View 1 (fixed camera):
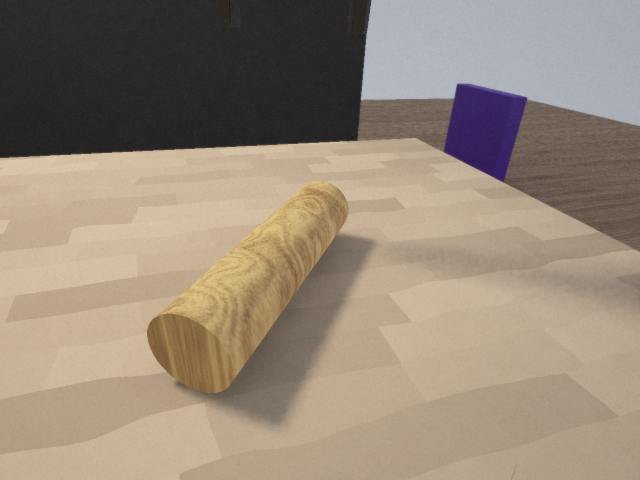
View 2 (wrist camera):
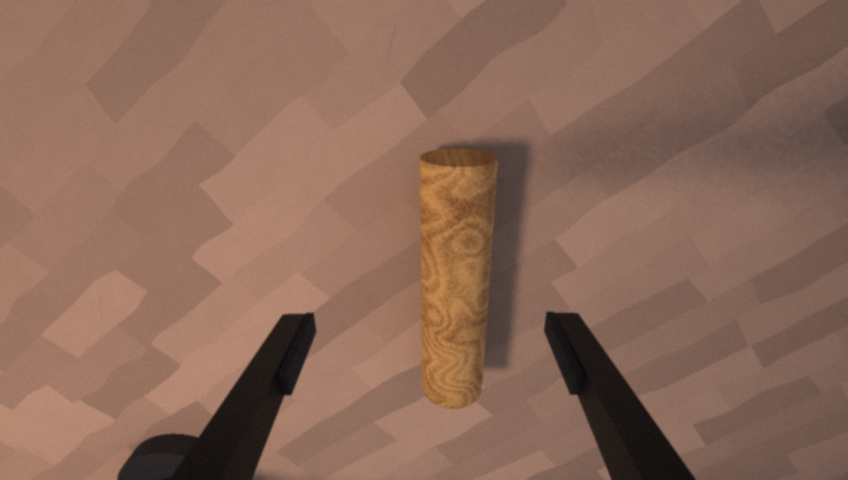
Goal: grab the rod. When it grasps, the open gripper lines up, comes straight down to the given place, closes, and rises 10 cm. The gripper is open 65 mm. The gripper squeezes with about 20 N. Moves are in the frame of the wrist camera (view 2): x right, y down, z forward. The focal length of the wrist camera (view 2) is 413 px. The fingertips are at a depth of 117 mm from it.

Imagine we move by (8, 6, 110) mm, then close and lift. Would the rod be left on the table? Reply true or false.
true

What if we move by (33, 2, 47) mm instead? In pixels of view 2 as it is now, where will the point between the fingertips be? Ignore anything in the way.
(512, 303)

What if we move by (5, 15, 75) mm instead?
(437, 322)
